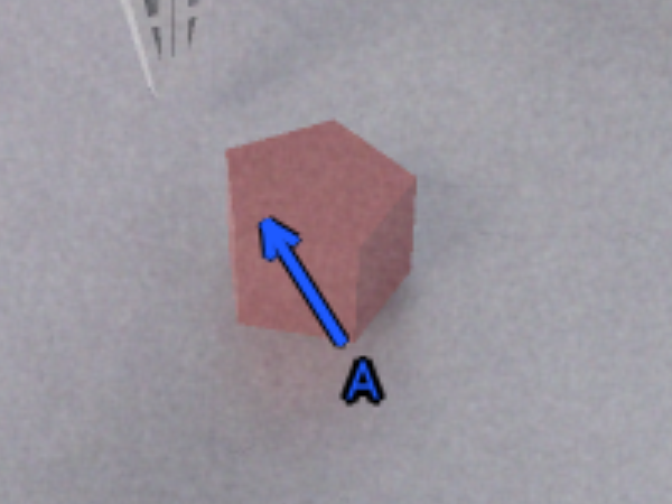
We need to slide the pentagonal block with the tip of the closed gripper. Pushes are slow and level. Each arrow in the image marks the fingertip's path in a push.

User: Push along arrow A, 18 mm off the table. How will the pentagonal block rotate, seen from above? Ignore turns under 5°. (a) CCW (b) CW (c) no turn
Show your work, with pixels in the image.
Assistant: The push goes from (341, 340) to (267, 224).
In the image, it goes mostly up.
The center of mass is at (313, 231). Projected to the push's height, it's at (313, 201).
The push's line passes left of the center of mass.
Pushing up, left of the center of mass, turns it clockwise.
Answer: b
